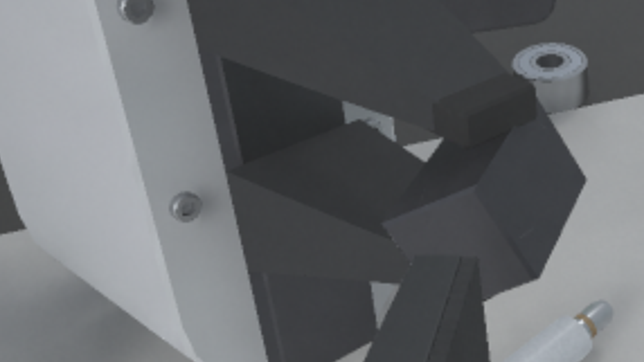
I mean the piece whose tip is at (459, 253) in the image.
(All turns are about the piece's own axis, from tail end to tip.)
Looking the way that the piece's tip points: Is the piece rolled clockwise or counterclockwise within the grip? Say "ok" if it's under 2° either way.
clockwise
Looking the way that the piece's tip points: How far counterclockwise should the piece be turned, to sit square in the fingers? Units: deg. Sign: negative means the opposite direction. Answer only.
+28.9
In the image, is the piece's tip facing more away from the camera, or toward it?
toward
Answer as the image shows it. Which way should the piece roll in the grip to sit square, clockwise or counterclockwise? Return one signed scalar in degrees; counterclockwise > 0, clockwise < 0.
-28.9
